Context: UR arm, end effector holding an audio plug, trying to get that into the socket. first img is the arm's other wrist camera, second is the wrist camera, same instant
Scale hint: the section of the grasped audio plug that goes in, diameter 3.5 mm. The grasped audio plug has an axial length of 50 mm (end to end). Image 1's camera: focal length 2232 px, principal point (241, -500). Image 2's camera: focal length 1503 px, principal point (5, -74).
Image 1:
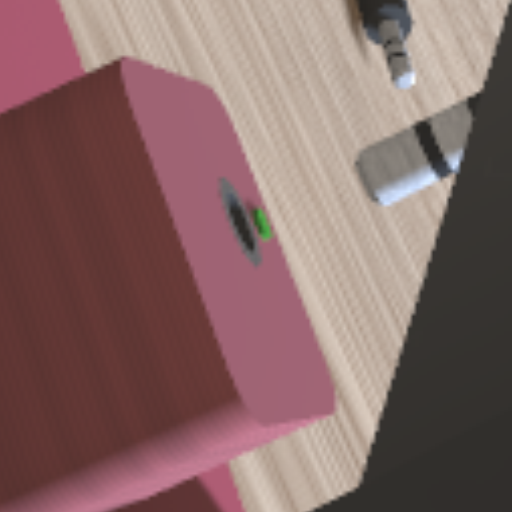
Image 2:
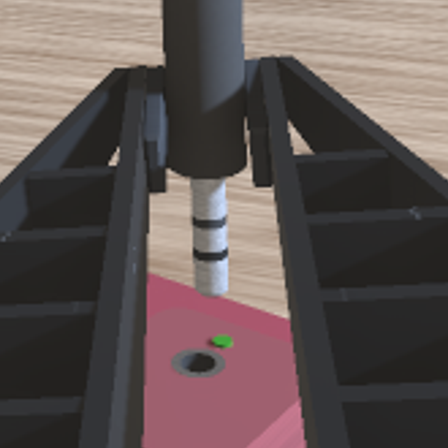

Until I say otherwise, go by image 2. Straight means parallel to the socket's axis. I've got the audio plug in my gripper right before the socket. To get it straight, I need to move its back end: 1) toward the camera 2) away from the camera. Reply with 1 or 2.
1
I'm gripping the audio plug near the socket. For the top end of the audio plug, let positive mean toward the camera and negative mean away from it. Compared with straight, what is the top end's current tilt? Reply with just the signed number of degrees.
-2
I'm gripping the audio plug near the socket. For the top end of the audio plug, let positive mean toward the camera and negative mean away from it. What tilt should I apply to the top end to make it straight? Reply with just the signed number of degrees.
2
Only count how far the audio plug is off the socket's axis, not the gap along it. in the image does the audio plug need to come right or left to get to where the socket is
left
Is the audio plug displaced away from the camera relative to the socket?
Yes
